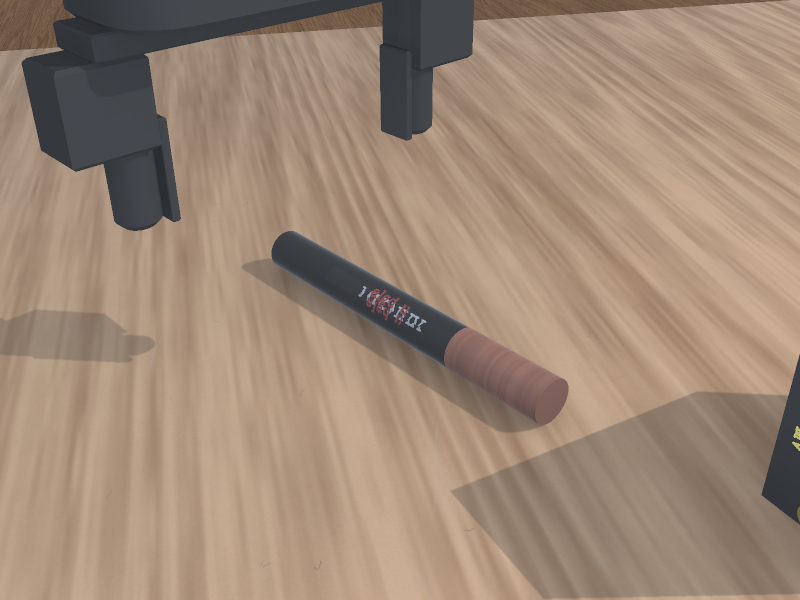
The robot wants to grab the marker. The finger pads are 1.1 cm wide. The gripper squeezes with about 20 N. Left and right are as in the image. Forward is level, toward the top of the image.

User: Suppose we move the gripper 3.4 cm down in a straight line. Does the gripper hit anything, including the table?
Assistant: No
